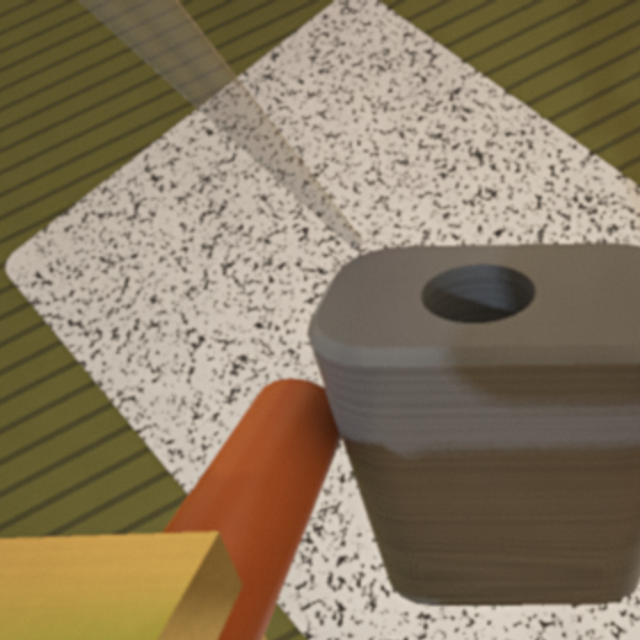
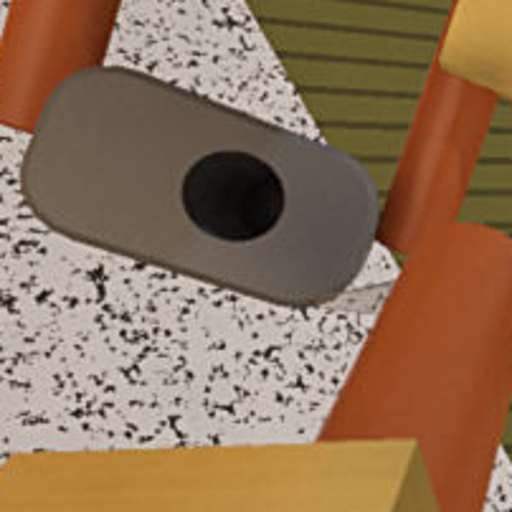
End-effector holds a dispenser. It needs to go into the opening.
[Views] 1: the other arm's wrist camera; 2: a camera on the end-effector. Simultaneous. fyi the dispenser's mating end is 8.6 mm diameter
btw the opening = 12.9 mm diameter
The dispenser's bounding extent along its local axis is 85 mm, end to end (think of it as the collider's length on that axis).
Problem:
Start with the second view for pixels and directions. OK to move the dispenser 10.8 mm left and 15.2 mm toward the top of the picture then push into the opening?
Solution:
Not yet. Tilt the dispenser's tail end 29° left and 4° toward the bottom of the picture, pivoting on its tip. Then make that move, and slide it straight in.
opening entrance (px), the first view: (478, 291)
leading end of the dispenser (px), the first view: (358, 244)
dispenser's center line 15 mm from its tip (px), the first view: (263, 142)
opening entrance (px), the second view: (234, 196)
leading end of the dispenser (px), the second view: (321, 302)
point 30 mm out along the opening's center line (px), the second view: (183, 180)
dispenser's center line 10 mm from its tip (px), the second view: (354, 300)
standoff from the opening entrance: 0.9 mm
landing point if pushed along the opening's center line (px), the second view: (321, 302)
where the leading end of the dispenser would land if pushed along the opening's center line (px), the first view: (359, 251)
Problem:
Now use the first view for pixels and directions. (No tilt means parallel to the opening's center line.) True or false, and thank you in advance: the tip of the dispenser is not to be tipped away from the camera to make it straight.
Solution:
True
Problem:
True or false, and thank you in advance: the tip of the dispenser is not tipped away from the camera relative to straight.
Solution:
False
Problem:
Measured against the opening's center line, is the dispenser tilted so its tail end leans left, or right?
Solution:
left
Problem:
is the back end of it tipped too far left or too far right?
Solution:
left
